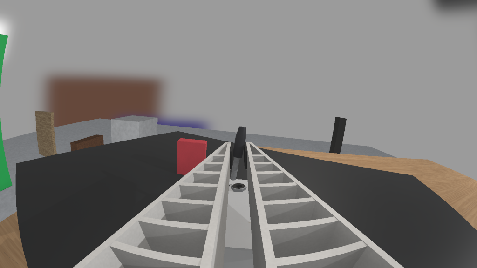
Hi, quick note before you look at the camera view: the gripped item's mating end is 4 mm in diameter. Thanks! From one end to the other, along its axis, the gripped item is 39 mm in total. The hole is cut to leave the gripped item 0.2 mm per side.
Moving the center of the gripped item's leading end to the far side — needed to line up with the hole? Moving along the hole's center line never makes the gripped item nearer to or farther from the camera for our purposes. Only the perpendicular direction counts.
no

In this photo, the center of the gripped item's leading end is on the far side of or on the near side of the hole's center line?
far side

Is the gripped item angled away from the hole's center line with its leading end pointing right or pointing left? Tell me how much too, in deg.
left, 9.8°

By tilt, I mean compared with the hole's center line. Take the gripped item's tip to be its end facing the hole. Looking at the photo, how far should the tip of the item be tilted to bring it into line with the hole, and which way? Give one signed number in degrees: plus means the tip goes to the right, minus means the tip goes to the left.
9.8°

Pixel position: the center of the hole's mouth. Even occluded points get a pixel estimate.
(238, 186)

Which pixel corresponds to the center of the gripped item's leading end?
(232, 179)

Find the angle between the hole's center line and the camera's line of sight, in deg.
63.5°

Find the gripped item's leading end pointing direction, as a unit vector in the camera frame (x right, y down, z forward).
[-0.18, 0.97, 0.17]

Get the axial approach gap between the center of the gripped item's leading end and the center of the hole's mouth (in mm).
0.4 mm

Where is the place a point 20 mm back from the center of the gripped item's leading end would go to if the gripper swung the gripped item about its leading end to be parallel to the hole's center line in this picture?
(232, 152)

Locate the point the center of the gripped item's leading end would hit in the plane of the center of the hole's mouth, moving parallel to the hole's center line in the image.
(232, 179)
